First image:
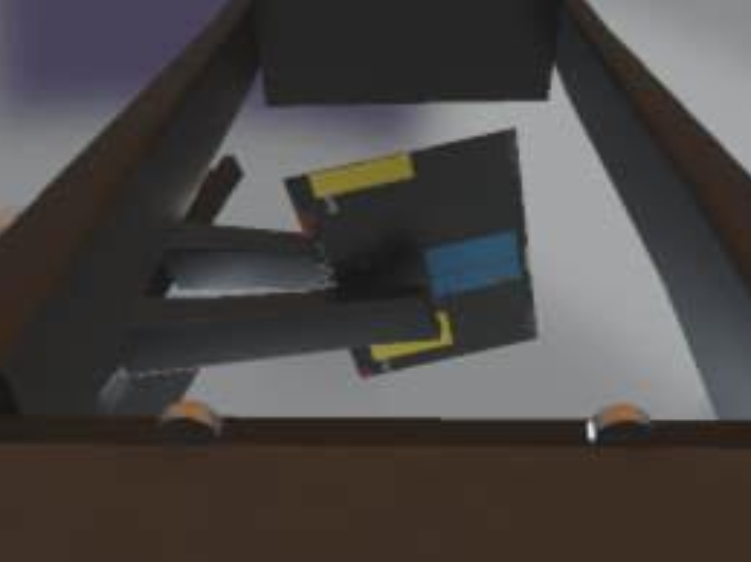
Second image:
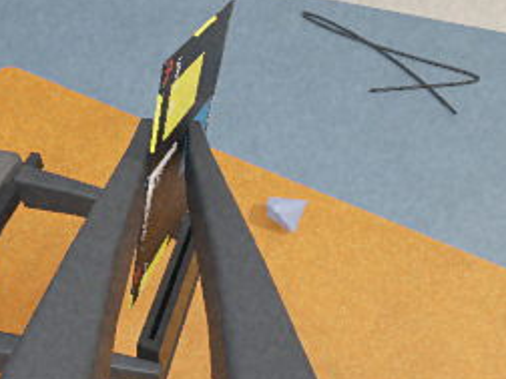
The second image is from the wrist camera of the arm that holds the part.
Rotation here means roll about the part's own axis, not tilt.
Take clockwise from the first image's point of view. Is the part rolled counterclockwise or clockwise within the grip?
counterclockwise
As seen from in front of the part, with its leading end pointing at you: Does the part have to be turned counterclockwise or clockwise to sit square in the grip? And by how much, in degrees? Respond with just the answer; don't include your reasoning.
clockwise, 21°
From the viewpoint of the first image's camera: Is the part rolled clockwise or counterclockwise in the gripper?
counterclockwise
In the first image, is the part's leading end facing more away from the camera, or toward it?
toward
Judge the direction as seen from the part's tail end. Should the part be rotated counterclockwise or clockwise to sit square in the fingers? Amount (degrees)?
counterclockwise, 21°
